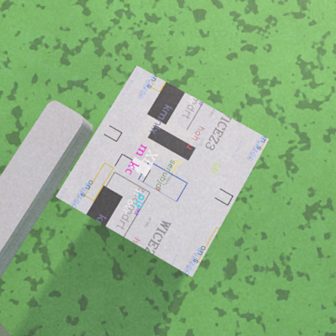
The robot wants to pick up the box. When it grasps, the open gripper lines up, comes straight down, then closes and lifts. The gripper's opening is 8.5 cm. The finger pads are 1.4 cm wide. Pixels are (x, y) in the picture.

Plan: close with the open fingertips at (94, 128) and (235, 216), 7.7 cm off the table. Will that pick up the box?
Yes
